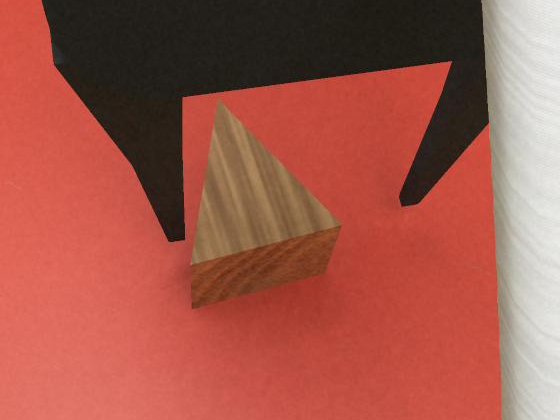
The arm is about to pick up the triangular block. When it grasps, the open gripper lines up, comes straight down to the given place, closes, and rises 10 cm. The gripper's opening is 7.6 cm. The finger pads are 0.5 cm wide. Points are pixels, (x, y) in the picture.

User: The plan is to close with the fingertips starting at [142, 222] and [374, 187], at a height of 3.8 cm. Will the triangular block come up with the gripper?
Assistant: Yes.
